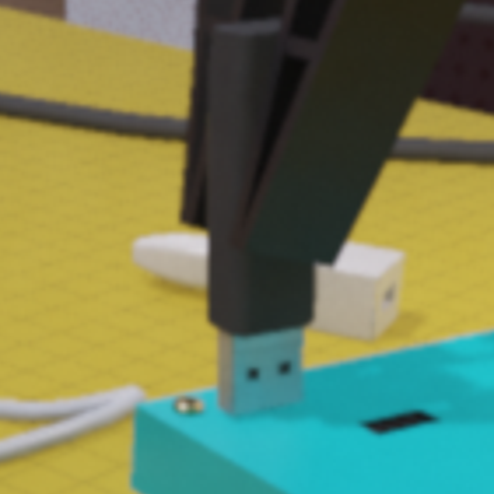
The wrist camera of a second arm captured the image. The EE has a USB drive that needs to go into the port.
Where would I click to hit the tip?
[259, 404]
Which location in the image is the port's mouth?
[399, 422]
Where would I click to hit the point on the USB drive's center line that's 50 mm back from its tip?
[266, 42]
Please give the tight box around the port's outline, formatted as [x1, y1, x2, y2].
[355, 408, 444, 436]
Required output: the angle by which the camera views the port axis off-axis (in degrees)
69°
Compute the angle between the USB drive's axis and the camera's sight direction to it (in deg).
71°
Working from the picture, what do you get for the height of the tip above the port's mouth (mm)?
1.1 mm
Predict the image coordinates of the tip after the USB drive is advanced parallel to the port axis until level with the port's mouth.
[258, 411]
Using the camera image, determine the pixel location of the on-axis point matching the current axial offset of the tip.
[400, 415]
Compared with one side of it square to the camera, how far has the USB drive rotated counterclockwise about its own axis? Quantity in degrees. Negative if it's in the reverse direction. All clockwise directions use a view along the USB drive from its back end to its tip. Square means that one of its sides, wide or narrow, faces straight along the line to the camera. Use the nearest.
32
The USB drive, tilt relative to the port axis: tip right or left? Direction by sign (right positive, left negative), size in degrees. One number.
4
